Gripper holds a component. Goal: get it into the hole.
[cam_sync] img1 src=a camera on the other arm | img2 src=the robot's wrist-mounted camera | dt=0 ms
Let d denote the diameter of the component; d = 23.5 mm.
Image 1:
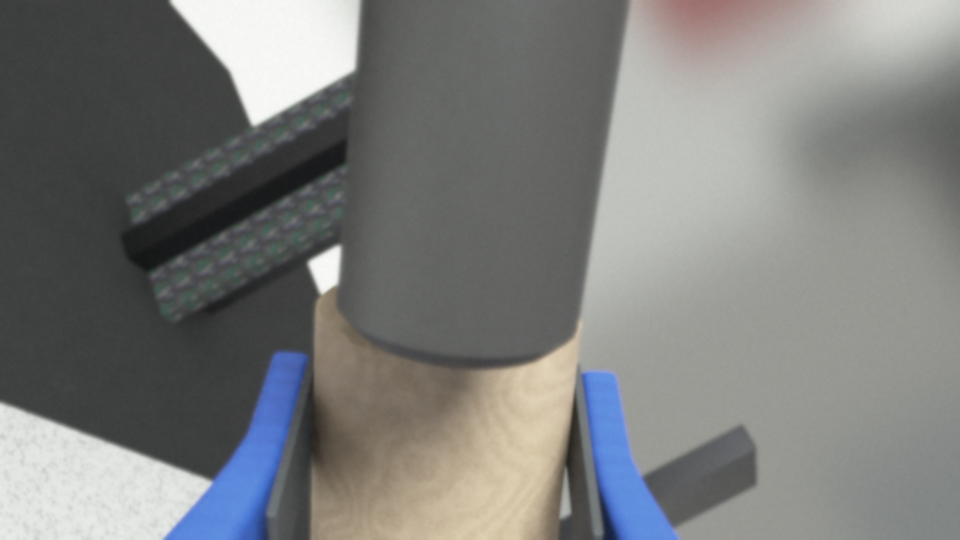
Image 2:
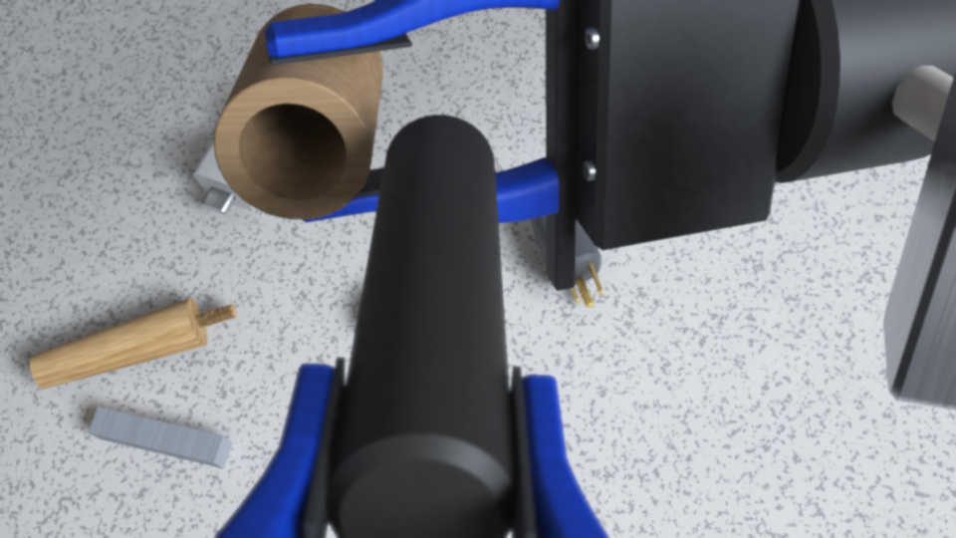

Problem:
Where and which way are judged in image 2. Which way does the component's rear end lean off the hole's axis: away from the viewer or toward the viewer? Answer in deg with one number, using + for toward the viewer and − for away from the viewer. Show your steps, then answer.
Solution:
If it were straight, the component would be seen about 27° from end-on
It's seen about 24° from end-on
Its rear end leans 27 - 24 = 3° toward the viewer, so its tip points away from the viewer
=> 3
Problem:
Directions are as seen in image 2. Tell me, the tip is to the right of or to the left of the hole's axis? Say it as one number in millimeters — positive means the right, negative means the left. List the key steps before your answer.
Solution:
Tip at [440, 162], hole at [293, 152]
Gap along the axis ≈ 9.9 mm
Pushed straight in, it lands at [440, 142]
Its miss has a component of 144.0 px to the right
Scale that way ≈ 4.5 px/mm
Offset = 144.0 / 4.5 = 32.0 mm
=> 32.0
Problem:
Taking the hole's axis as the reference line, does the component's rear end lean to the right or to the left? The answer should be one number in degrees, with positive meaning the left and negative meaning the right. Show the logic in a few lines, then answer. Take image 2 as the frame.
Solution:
Tip at [440, 162]
50 mm back along its center line: [433, 282]
If it were straight, that would be at [440, 294]
The difference has a component of 8.7 px to the left
At about 5.83 px/mm, that's 8.7 / 5.83 = 1.5 mm
Its rear end leans asin(1.5 / 50) = 2° that way, so its tip points to the right
=> 2
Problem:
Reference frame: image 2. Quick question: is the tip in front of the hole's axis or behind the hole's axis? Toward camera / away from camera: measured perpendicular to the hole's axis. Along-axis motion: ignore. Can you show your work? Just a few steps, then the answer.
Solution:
Image 2: tip at [440, 162], hole at [293, 152]
Image 1: tip at [455, 329], hole at [449, 307]
Let g be the gap along the axis, d the offset away from image 2's camera, and s the offset to the right in image 2
s ≈ 32.0 mm
In image 2 it looks -7.3 mm out along the axis: 0.46 g + 0.88 d - 0.14 s = -7.3
In image 1 it looks -2.2 mm out along the axis: 0.94 g + 0.08 d - 0.34 s = -2.2
Solving: g = 9.9 mm, d = -8.4 mm
=> In front
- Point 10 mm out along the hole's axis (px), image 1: [454, 234]
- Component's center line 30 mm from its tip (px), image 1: [493, 12]
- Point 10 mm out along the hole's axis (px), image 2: [287, 173]
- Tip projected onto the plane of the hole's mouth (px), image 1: [449, 421]
